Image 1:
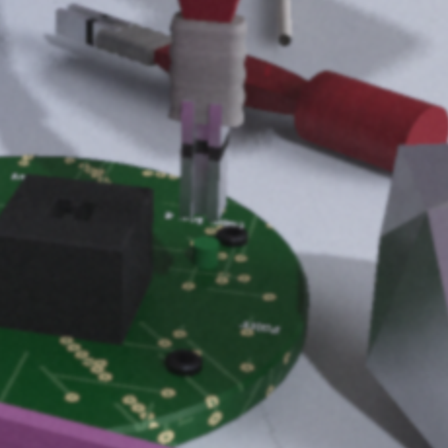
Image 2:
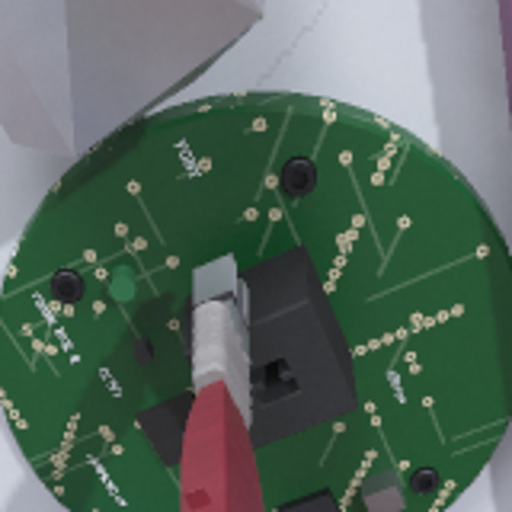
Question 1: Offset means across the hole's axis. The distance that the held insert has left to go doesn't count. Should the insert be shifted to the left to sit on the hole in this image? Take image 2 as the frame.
No

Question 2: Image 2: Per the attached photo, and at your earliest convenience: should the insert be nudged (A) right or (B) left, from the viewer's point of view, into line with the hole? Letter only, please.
A

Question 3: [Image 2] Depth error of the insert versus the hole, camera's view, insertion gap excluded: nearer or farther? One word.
nearer

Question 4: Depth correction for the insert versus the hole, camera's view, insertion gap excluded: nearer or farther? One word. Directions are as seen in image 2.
farther
